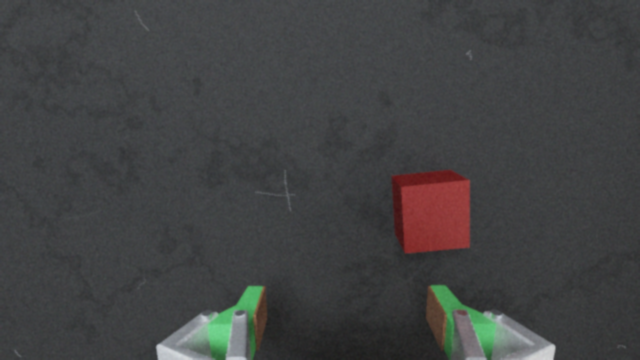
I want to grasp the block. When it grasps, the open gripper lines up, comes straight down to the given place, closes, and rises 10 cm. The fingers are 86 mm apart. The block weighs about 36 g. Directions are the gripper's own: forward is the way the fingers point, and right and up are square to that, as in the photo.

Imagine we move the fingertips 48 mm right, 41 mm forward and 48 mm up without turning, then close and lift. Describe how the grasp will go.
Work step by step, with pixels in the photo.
Open fingertips: (349, 194) and (488, 193)
Their height above the table: 4 mm
Way in: clear.
The fingers overlap it by 24 mm from their tips.
Width at the pads: 37 mm
Once gripped, the pads press on it head-on.
Weight: about 36 g
Center of mass: (428, 209), 7 mm horizontally from the middle of where it's gripped
The pads can hold that.
Answer: It's held firmly, and lifts cleanly.
